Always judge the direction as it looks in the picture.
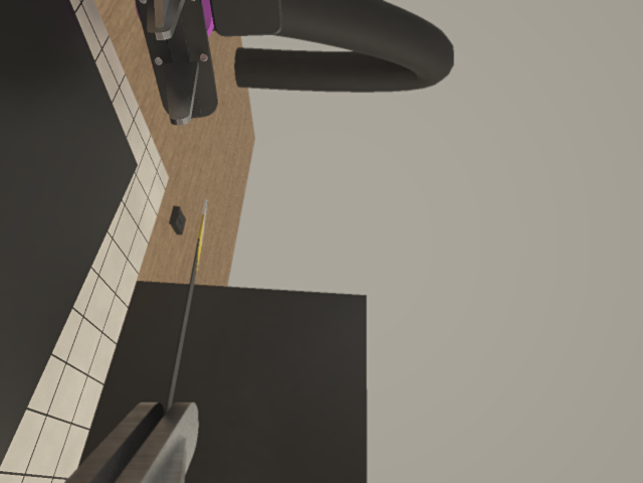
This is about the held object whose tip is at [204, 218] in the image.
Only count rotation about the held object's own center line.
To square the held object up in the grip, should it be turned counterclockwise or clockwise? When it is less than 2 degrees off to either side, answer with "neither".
counterclockwise

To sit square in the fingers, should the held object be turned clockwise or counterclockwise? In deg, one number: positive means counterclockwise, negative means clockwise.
16
